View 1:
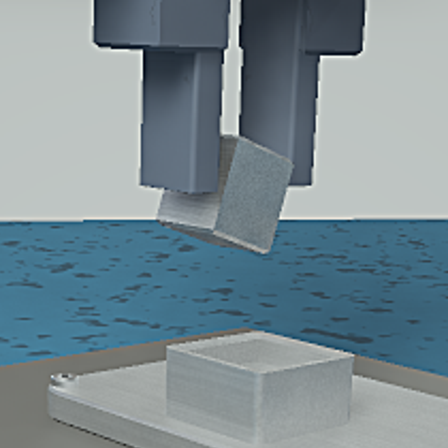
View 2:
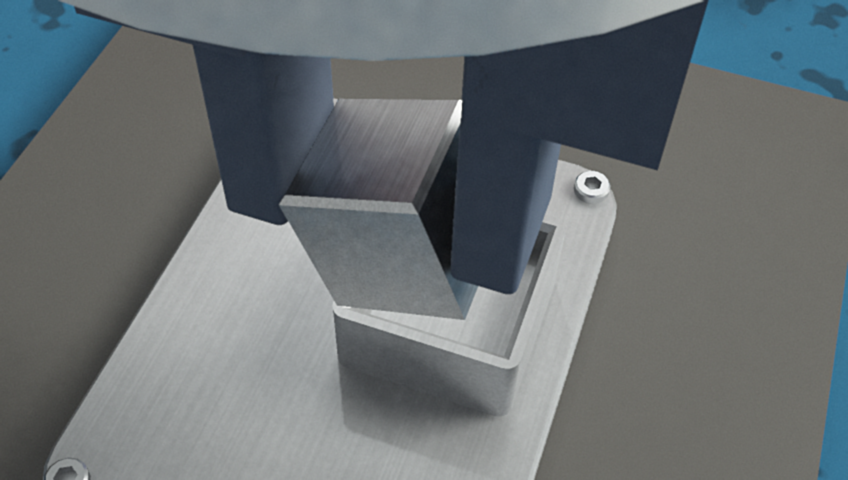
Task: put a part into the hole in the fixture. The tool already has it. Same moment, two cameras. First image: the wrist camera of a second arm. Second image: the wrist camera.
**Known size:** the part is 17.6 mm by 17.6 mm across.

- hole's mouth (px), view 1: x=260, y=350
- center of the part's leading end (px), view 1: x=211, y=239
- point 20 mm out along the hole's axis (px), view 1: x=265, y=254
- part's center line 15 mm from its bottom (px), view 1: x=230, y=169
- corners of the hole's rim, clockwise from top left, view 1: x=179, y=347, x=259, y=334, x=340, y=354, x=261, y=369
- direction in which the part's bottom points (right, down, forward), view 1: [-0.27, 0.96, 0.07]
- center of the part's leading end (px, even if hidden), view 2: x=425, y=261
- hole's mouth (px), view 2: x=452, y=265
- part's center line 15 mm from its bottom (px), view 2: x=387, y=179
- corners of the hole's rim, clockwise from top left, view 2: x=406, y=188, x=548, y=229, x=504, y=352, x=350, y=304
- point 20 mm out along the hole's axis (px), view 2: x=458, y=180
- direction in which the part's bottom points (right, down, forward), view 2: [0.29, 0.65, 0.70]
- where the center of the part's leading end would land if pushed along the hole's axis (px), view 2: x=422, y=347
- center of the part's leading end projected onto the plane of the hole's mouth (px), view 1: x=207, y=338
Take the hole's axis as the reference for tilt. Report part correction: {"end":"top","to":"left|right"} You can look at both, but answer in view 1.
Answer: {"end":"top","to":"left"}
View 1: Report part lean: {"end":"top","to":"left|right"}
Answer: {"end":"top","to":"right"}
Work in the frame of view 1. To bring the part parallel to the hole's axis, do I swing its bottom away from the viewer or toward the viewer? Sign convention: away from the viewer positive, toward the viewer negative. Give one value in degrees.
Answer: 14
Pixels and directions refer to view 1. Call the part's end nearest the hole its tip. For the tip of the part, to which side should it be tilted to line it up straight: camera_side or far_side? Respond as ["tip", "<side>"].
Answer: ["tip", "far_side"]
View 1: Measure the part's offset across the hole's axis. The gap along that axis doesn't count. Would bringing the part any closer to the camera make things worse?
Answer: No
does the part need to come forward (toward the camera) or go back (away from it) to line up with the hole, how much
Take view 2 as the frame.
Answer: back, 14.7 mm
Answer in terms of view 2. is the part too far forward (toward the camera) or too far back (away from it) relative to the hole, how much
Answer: too far forward, 14.7 mm
